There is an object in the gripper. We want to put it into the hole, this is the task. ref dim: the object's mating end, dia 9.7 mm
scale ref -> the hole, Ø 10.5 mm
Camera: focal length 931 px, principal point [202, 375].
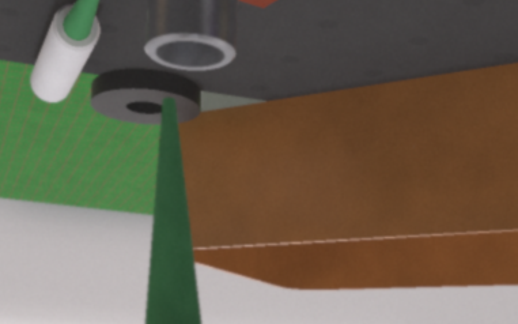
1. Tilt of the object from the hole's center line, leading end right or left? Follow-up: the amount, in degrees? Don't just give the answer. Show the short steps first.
Leading end at [168, 100]
30 mm back along its center line: [172, 292]
If it were straight, that would be at [157, 300]
The difference has a component of 14.4 px right
At about 6.86 px/mm, that's 14.4 / 6.86 = 2.1 mm
Its tail end leans asin(2.1 / 30) = 4° that way, so its leading end points left
Answer: left, 4°
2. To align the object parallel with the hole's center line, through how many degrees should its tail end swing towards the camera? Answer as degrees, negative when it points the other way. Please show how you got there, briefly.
If it were straight, the object would be seen about 72° from end-on
It's seen about 61° from end-on
Its tail end leans 72 - 61 = 11° towards the camera, so its leading end points away from the camera
Answer: -11
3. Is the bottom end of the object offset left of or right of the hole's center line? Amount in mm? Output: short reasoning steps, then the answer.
Leading end at [168, 100], hole at [190, 54]
Gap along the axis ≈ 7.3 mm
Pushed straight in, it lands at [171, 52]
Its miss has a component of 18.7 px left
Scale that way ≈ 6.66 px/mm
Offset = 18.7 / 6.66 = 2.8 mm
Answer: left, 2.8 mm
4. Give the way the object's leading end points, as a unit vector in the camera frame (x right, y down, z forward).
[-0.03, -0.98, 0.21]
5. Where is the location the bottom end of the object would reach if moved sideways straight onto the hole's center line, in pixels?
[187, 102]
